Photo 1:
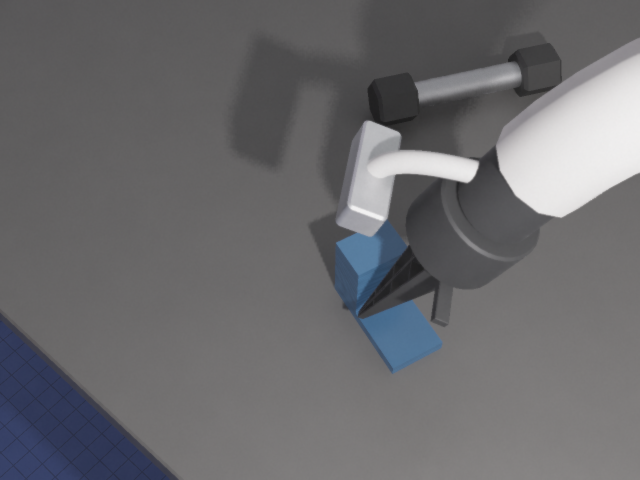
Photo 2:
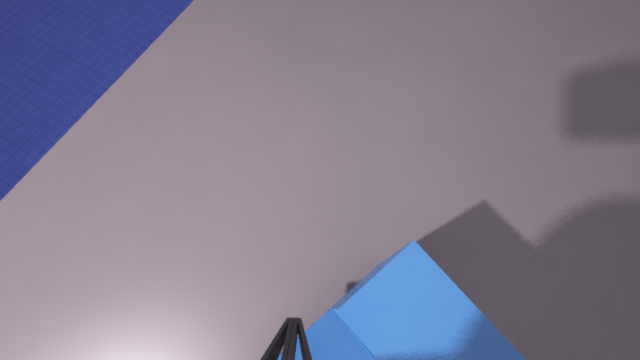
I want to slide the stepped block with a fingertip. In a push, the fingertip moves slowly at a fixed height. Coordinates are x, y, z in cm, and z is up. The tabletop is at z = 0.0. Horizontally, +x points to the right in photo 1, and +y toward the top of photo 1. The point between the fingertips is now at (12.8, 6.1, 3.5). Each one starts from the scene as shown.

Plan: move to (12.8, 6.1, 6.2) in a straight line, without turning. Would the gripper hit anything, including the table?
No

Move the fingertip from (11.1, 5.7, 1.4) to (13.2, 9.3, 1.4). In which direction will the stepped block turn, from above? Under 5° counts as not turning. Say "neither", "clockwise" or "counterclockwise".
clockwise

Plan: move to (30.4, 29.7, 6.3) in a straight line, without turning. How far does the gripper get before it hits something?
About 3.0 cm

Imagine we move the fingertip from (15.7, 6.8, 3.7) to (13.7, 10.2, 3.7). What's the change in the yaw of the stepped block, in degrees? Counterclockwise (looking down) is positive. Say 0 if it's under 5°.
0

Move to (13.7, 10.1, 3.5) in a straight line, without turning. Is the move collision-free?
No.

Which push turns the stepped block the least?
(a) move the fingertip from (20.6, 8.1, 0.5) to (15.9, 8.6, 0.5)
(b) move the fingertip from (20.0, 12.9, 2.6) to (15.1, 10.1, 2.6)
(b)
